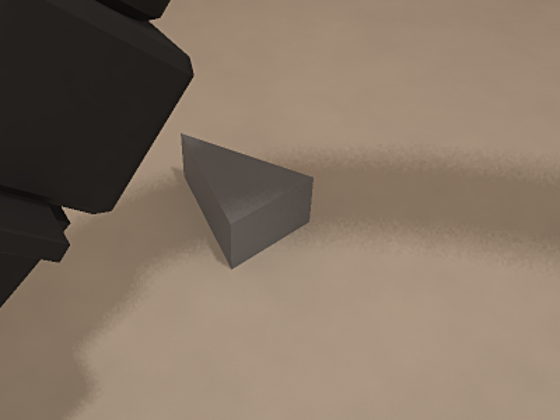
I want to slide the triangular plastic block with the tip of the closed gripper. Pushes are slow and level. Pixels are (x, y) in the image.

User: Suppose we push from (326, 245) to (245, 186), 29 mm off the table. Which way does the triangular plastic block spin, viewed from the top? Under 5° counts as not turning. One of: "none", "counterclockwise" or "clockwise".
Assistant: none
